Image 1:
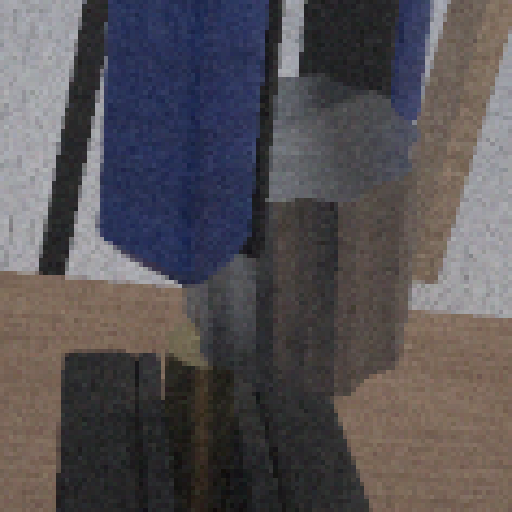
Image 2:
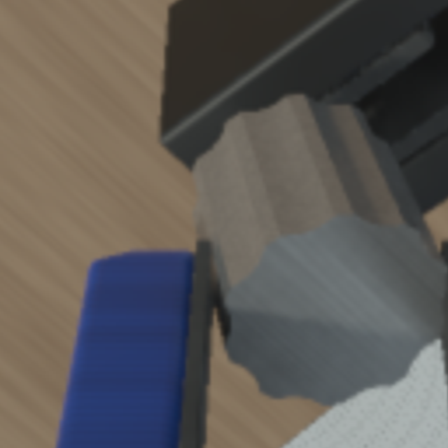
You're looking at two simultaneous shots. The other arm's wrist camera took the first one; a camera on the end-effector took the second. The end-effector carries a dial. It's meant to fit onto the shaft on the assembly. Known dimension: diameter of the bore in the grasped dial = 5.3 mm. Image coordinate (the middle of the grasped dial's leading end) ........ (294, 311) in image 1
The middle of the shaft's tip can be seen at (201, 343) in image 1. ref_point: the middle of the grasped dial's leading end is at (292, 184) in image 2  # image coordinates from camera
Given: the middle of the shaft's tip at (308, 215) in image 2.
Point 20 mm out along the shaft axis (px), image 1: (211, 87)
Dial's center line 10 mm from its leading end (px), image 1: (295, 189)
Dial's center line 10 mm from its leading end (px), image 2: (323, 270)
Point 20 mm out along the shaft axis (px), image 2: (335, 405)
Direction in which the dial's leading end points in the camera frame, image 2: [-0.19, -0.41, 0.89]
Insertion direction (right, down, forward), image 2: [-0.07, -0.43, 0.90]
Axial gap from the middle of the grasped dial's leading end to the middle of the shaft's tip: 0.47 cm
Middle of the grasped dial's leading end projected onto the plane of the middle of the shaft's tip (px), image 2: (287, 147)
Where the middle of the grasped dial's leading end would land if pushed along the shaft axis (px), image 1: (290, 370)

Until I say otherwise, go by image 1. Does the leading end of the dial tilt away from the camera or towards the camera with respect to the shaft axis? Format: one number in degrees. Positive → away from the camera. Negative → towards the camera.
6.7

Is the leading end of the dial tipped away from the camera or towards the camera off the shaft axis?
Away

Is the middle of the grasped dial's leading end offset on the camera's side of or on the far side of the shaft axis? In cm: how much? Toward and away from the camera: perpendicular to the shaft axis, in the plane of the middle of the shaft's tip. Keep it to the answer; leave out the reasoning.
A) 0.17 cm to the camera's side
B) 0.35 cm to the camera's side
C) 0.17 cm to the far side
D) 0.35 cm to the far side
A

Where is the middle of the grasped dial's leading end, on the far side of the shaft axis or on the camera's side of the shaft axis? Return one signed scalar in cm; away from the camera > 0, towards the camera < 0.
-0.17

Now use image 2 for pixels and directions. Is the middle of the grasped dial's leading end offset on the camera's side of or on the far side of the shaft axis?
Camera's side

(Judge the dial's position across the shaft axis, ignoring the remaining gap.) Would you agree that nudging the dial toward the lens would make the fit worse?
Yes

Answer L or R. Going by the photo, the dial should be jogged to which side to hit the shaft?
R

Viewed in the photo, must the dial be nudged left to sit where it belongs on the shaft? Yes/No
No
